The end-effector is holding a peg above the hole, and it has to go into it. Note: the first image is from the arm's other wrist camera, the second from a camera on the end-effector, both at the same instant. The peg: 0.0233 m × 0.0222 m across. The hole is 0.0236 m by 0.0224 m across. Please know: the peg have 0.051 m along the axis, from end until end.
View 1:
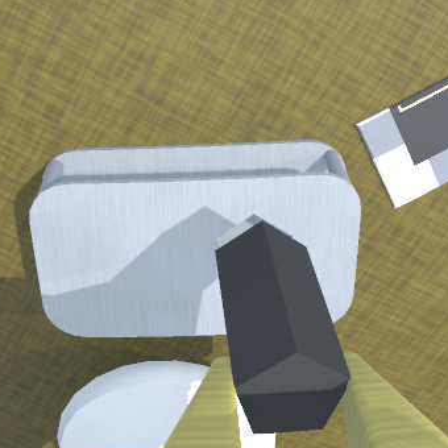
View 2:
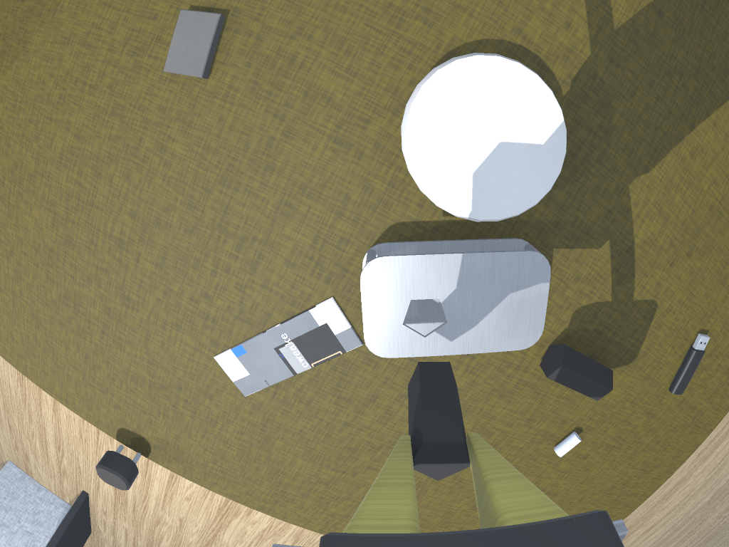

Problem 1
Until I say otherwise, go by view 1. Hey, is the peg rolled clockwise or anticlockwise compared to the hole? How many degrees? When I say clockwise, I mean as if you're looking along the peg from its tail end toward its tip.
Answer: 2° clockwise
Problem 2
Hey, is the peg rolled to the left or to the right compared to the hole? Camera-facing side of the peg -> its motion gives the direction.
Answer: Right
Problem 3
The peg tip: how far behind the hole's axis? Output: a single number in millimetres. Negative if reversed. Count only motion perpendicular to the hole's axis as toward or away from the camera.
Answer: -16.9
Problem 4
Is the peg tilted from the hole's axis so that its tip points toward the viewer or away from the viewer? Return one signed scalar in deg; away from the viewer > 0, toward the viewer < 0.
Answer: 1
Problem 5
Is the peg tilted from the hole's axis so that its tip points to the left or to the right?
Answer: Left
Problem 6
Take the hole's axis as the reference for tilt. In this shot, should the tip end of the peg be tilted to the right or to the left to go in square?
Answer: It should be tilted to the right.
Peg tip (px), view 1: [260, 261]
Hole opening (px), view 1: [253, 248]
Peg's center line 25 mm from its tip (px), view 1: [274, 320]
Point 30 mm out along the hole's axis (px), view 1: [262, 309]
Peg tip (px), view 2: [433, 378]
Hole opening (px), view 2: [425, 316]
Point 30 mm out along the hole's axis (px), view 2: [431, 346]
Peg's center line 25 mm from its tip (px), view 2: [436, 414]
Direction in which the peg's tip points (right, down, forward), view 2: [0.06, -0.37, 0.93]
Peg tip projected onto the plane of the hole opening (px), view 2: [426, 344]
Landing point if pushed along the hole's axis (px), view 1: [250, 200]
